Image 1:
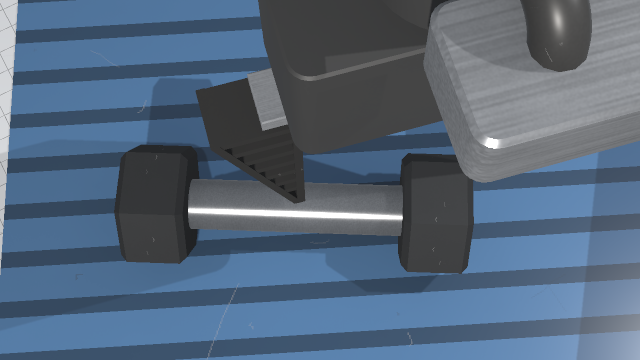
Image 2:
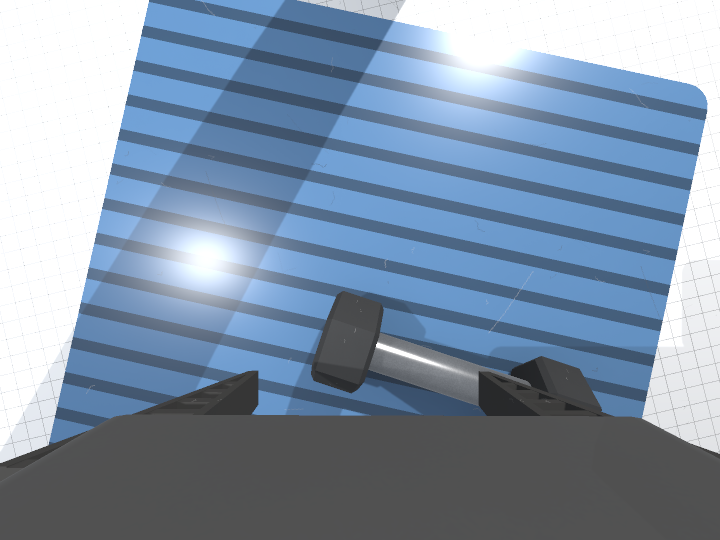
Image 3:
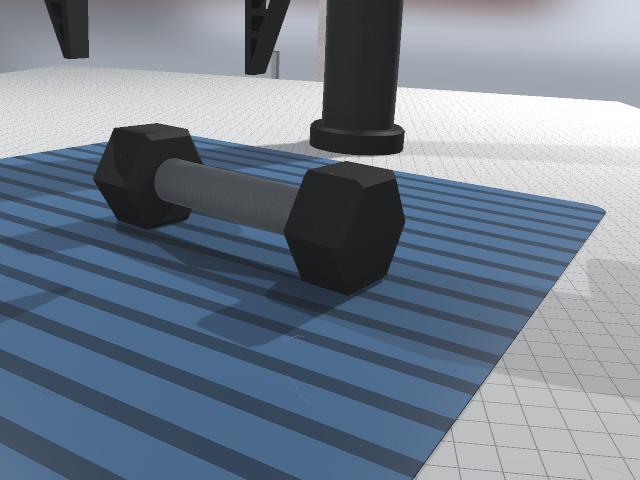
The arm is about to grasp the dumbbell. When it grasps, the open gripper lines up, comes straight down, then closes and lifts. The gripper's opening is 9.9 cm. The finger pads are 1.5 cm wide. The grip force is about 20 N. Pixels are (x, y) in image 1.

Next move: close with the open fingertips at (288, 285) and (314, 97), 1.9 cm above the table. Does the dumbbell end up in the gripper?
Yes.
